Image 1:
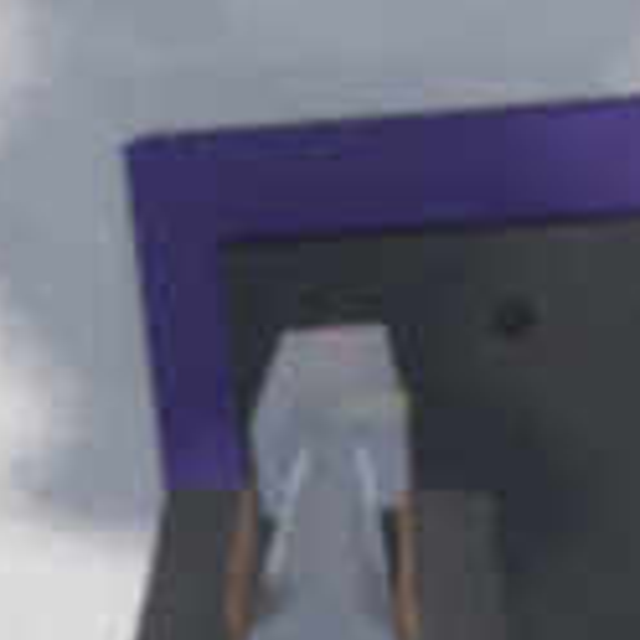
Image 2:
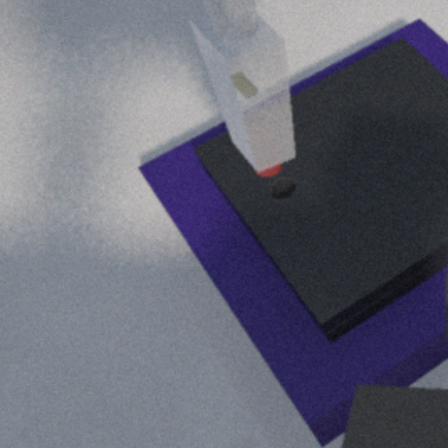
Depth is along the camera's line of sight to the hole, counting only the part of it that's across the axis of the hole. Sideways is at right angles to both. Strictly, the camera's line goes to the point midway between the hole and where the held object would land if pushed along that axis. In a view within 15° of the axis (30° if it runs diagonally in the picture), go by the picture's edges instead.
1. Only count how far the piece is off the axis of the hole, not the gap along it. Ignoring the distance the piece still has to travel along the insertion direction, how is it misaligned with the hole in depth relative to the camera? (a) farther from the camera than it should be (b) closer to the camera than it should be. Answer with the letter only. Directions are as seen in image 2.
b
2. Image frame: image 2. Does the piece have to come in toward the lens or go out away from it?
out
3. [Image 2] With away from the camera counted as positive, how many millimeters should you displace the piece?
20 mm
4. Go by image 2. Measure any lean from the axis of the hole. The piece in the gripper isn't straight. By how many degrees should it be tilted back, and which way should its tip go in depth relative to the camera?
6°, tip away from the camera
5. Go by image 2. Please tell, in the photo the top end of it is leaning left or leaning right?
right
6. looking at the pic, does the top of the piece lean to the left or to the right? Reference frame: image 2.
right
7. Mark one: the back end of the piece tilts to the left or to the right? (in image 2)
right
